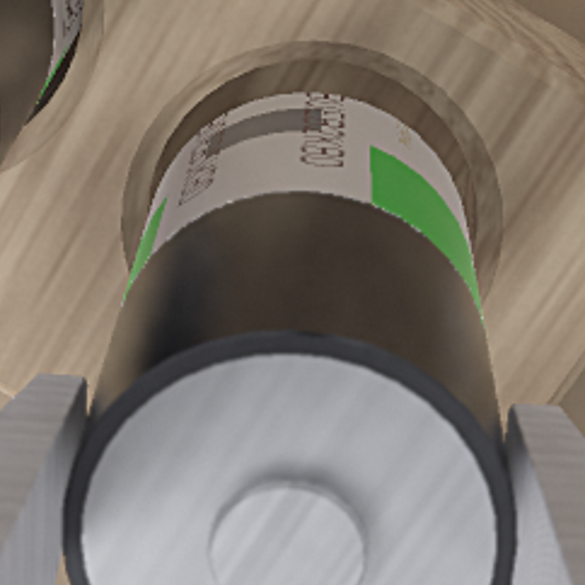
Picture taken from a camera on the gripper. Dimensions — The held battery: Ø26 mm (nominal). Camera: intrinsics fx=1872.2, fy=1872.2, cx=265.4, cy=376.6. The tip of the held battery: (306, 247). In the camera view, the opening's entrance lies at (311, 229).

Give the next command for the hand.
It's lined up and straight, so push it straight in.
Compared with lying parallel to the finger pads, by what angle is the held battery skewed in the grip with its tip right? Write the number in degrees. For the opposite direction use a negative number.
0
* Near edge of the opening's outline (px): (321, 65)
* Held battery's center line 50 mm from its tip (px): (288, 545)
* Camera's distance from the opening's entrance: 15.7 cm
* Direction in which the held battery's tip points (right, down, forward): [0.04, -0.40, 0.92]
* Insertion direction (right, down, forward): [0.04, -0.40, 0.92]
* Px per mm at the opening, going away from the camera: 11.4
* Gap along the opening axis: 5 mm
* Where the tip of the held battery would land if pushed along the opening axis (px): (308, 228)
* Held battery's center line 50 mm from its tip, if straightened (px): (288, 544)
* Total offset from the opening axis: 0 mm
